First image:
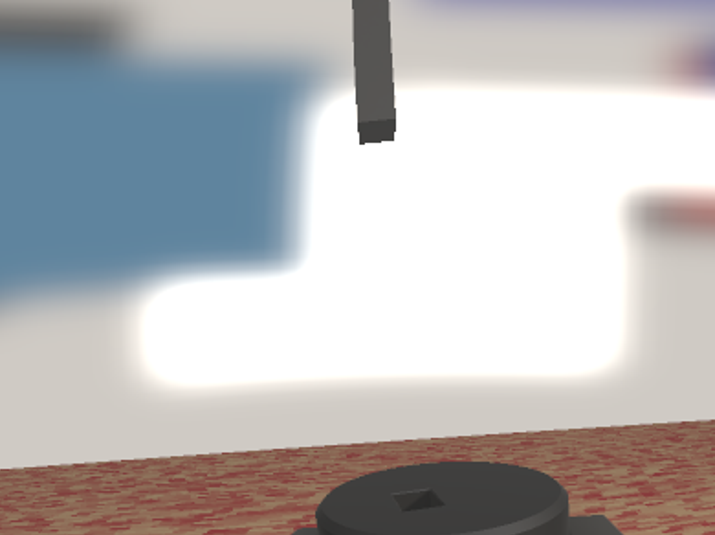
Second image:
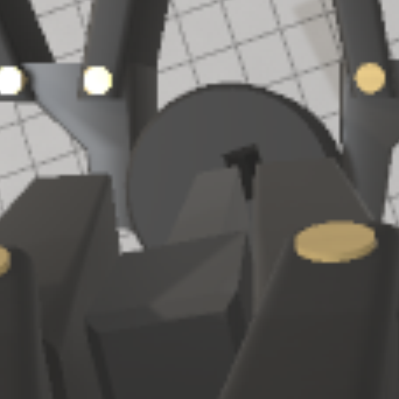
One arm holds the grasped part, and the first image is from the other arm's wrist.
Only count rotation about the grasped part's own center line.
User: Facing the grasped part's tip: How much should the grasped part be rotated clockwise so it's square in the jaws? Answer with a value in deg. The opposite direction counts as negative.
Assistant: -7
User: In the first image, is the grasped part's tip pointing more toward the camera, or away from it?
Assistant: toward
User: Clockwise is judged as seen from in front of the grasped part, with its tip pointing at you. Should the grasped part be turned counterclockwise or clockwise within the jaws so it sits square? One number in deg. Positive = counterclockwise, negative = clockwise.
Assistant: 7
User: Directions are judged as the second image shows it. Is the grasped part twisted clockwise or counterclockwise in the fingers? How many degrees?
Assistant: counterclockwise, 7°
